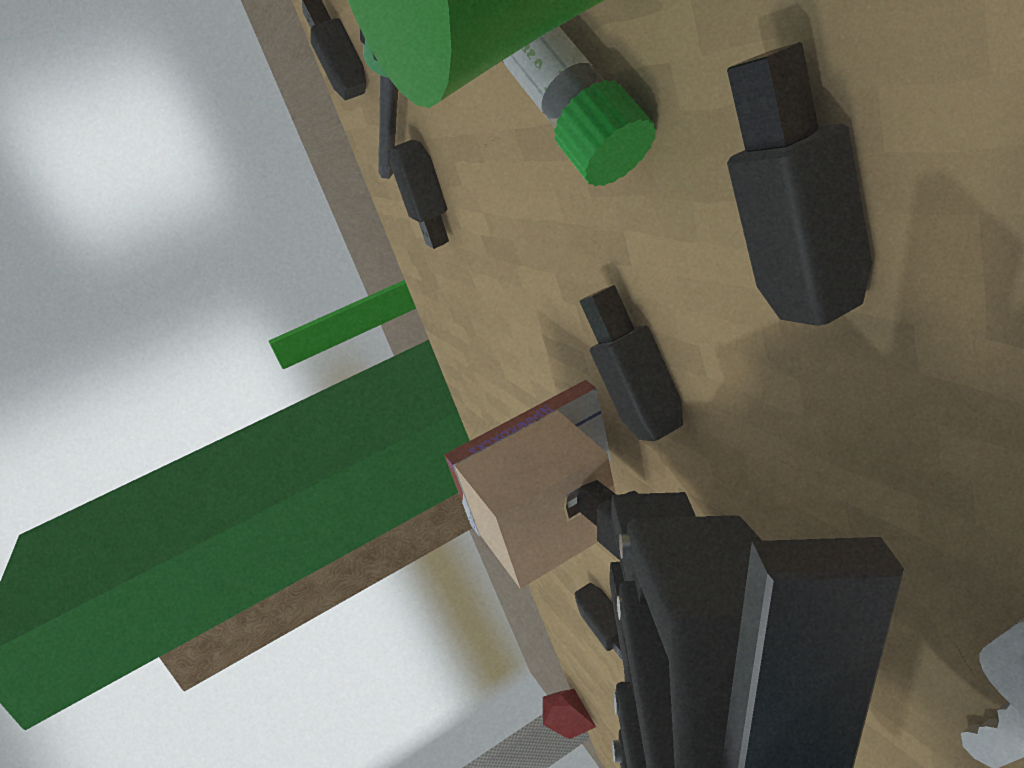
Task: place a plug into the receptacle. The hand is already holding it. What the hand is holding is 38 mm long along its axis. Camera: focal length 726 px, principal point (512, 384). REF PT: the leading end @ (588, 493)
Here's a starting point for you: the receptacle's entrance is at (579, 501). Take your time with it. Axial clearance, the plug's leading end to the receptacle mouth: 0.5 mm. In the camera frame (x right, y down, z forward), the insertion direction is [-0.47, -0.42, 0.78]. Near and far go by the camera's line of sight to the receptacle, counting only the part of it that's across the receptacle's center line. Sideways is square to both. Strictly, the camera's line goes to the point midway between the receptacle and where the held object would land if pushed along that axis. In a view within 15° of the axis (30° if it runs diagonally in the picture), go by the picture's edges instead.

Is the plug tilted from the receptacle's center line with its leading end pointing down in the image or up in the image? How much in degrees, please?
5 degrees down

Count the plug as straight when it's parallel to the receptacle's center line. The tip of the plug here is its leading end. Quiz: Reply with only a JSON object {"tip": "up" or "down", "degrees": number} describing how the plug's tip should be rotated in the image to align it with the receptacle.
{"tip": "up", "degrees": 5}

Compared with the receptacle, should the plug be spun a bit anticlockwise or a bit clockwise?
anticlockwise

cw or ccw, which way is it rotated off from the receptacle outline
cw
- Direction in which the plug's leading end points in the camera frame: [-0.52, -0.36, 0.78]
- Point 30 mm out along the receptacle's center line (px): (645, 568)
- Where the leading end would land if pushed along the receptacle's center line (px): (587, 492)
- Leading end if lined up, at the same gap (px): (580, 502)
